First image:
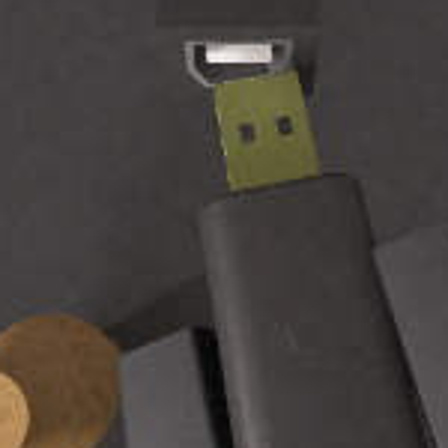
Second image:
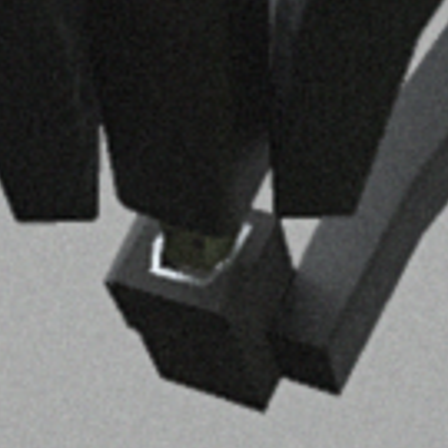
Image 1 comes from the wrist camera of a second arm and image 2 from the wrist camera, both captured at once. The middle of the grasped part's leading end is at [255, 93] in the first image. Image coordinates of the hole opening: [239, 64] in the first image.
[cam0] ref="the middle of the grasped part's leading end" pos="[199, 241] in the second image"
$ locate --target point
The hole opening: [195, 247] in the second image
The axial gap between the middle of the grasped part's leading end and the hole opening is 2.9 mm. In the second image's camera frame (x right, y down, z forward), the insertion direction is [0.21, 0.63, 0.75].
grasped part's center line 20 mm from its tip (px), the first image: [296, 296]
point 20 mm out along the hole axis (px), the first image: [238, 267]
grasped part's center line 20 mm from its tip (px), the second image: [189, 132]
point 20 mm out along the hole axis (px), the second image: [153, 138]
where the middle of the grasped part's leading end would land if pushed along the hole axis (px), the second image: [205, 255]
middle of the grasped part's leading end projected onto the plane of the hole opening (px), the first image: [255, 67]

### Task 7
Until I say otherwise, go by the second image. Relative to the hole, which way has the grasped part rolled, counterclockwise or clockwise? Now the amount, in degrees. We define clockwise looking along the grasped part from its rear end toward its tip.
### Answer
counterclockwise, 2°

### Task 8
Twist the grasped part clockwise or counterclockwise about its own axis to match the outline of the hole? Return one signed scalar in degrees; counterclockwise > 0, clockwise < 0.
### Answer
-2

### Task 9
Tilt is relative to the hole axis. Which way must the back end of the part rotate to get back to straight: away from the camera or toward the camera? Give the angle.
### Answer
Away from the camera, 6°

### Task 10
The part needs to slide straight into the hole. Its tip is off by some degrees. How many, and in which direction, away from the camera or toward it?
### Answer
6 degrees, away from the camera.

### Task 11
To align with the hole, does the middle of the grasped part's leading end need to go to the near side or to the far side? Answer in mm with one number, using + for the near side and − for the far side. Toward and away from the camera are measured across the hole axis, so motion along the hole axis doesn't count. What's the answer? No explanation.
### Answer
-1.7

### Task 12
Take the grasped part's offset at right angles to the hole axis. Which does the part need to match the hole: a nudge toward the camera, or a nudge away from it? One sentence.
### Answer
It needs a nudge away from the camera.

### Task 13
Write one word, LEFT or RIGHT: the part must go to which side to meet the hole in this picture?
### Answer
LEFT

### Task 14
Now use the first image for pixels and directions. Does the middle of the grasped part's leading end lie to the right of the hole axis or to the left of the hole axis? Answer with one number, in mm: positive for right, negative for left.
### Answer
1.6

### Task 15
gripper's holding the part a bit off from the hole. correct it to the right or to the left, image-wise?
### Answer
to the left
